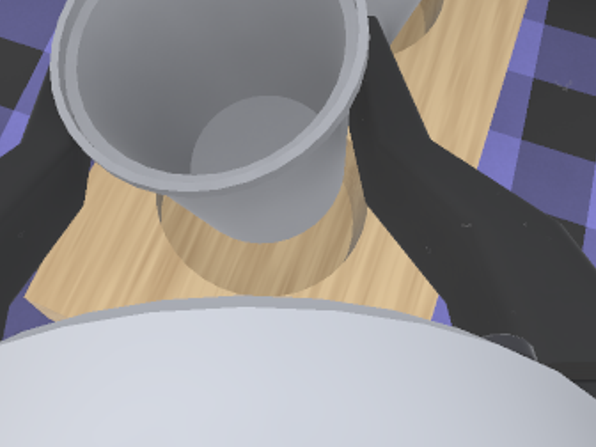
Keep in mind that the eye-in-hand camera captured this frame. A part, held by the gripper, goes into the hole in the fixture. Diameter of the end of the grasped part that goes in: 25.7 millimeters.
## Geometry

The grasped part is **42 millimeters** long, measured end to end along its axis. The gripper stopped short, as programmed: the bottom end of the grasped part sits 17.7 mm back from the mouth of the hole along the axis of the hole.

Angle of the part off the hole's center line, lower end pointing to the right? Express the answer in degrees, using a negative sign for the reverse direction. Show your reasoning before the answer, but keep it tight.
Lower end at [263, 164]
30 mm back along its center line: [224, 82]
If it were straight, that would be at [278, 82]
The difference has a component of 52.9 px to the left
At about 7.96 px/mm, that's 52.9 / 7.96 = 6.6 mm
Its tail end leans asin(6.6 / 30) = 13° that way, so its lower end points to the right
So: 13
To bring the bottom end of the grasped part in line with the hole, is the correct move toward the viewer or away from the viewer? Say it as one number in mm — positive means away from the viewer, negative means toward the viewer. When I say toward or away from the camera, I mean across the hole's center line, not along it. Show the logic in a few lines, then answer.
Lower end at [263, 164], hole at [261, 189]
Gap along the axis ≈ 17.7 mm
Pushed straight in, it lands at [257, 198]
Its miss has a component of 9.8 px toward the viewer
Scale that way ≈ 5.25 px/mm
Offset = 9.8 / 5.25 = 1.9 mm
So: 1.9
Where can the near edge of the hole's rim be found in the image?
[242, 294]
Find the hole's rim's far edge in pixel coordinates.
[278, 95]
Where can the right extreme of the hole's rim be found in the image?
[367, 209]
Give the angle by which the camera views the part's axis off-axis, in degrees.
22
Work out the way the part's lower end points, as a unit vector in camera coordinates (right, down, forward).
[0.23, 0.42, 0.88]
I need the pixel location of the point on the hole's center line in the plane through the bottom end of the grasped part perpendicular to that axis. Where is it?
[268, 154]
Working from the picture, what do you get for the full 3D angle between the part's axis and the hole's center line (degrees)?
13
